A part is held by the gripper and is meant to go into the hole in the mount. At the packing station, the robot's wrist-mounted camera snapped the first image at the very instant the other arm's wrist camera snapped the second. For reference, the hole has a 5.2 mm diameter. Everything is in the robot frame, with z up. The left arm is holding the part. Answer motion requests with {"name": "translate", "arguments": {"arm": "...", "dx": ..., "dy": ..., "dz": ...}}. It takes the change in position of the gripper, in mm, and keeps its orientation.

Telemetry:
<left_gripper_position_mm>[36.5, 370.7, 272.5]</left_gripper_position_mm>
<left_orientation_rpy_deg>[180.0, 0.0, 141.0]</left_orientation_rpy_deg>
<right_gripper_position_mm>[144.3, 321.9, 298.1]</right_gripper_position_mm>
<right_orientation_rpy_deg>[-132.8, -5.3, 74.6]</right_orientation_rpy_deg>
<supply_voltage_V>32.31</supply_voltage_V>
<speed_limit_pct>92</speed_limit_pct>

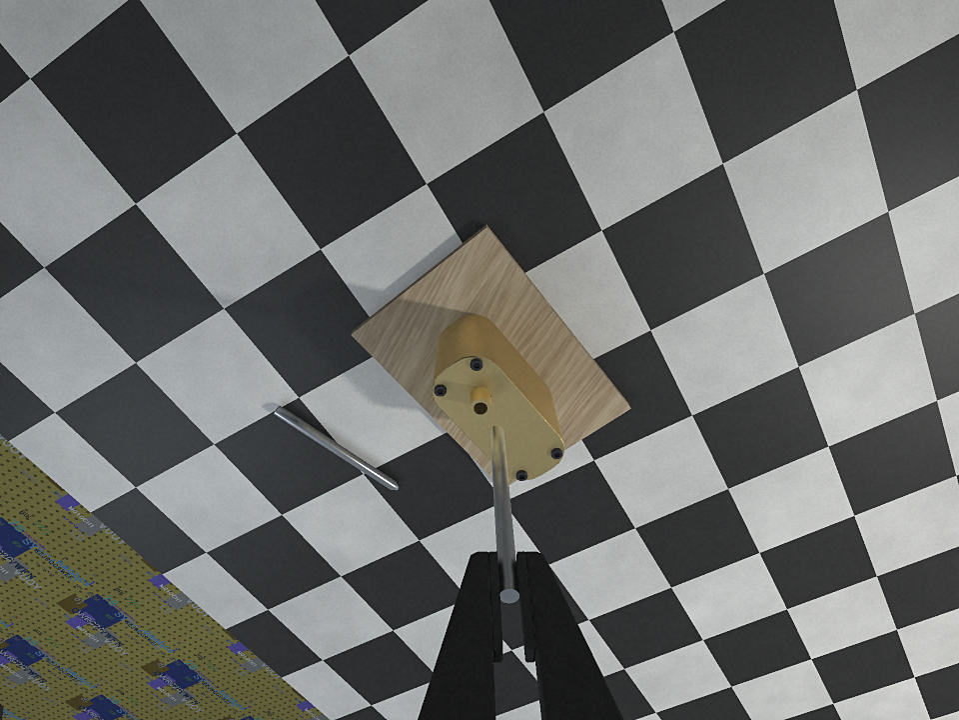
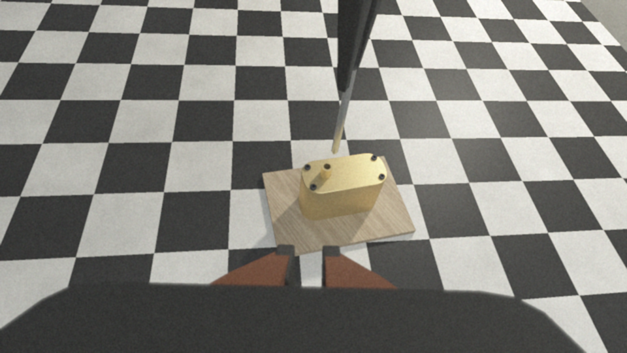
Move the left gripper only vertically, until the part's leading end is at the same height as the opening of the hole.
{"name": "translate", "arguments": {"arm": "left", "dx": 0.0, "dy": 0.0, "dz": -9.5}}
